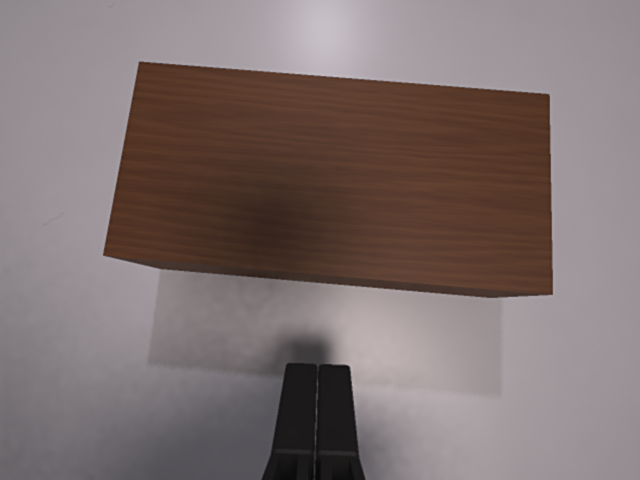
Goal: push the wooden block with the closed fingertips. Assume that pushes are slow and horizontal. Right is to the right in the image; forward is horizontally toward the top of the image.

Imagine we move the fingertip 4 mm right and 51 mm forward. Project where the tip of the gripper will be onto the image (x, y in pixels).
[331, 208]

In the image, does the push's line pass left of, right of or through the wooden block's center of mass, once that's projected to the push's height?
Through it

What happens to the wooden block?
It slides along with almost no turn.

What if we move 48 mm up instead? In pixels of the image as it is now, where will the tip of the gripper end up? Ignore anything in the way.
[315, 452]

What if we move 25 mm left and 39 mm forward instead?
[233, 249]
